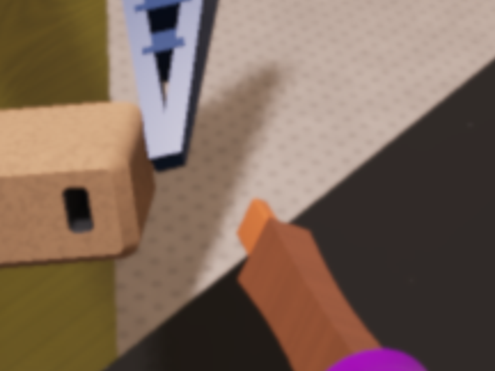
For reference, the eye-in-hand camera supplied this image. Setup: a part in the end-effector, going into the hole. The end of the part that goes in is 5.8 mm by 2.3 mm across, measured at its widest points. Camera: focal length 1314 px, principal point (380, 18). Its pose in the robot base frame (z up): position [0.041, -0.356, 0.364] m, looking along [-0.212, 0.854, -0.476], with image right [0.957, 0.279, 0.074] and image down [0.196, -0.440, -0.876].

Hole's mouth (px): (78, 210)
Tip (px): (251, 217)
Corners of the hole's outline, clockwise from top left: (63, 189), (85, 187), (92, 230), (70, 232)
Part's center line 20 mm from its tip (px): (288, 280)
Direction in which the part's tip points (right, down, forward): [-0.32, -0.24, 0.92]
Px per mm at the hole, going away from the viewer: 6.4
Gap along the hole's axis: 5.6 mm
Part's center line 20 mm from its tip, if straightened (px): (240, 296)
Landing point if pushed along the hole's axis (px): (254, 198)

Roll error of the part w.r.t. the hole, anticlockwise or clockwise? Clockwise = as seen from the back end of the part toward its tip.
Clockwise

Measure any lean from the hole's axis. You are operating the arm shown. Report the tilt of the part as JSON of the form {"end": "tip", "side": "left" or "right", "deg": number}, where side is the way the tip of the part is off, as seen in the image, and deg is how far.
{"end": "tip", "side": "left", "deg": 15}

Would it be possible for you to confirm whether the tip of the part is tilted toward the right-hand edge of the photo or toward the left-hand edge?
It is tilted toward the left-hand edge.

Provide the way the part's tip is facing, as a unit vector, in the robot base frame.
[-0.54, 0.80, -0.25]

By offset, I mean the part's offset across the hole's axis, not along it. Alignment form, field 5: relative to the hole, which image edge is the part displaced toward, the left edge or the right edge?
Right edge

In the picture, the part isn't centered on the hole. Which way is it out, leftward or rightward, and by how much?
Rightward, 23.0 mm

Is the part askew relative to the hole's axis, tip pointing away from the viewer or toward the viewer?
Away

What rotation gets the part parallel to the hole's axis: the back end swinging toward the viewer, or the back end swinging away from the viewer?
Away

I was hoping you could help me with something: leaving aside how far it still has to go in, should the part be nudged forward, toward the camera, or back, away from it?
back

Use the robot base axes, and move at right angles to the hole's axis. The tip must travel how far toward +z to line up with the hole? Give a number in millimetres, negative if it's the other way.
-3.1

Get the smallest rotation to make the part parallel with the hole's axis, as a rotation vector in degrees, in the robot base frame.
[6, -1, -16]

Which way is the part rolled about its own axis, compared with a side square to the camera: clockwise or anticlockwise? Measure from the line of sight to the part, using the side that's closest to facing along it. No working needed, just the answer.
Anticlockwise
